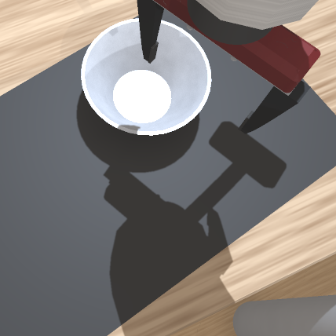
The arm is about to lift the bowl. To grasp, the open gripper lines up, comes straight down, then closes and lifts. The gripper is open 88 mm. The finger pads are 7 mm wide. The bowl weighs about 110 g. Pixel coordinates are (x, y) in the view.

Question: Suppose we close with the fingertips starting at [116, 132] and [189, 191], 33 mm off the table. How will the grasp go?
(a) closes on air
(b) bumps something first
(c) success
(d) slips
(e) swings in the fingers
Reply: b
